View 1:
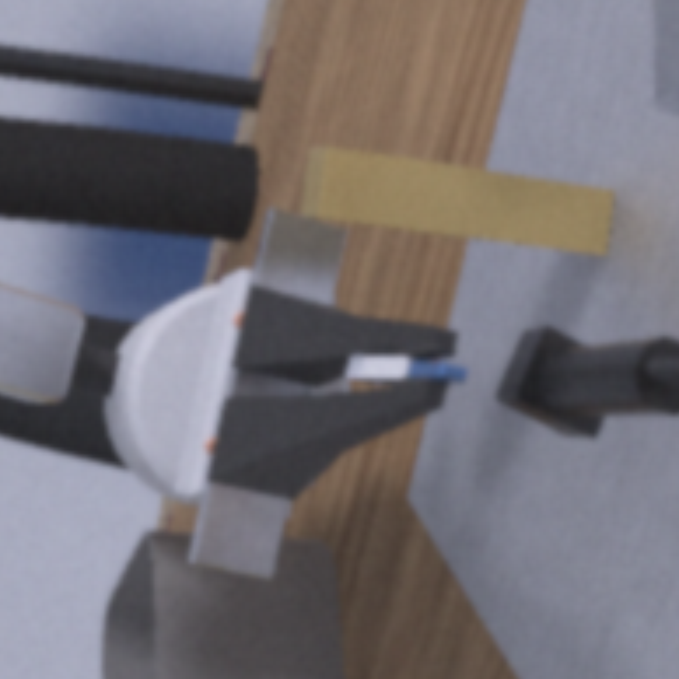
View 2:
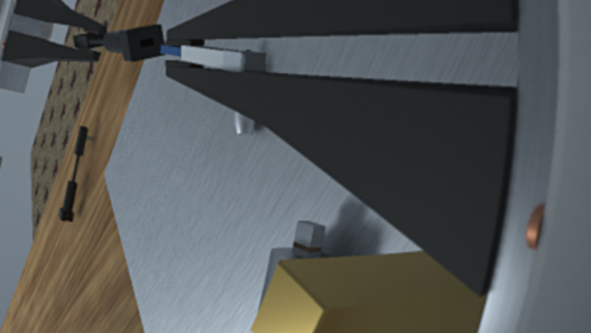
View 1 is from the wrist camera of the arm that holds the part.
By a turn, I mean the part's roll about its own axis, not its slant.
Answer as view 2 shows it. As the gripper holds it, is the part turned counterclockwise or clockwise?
counterclockwise
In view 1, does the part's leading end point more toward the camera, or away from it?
away
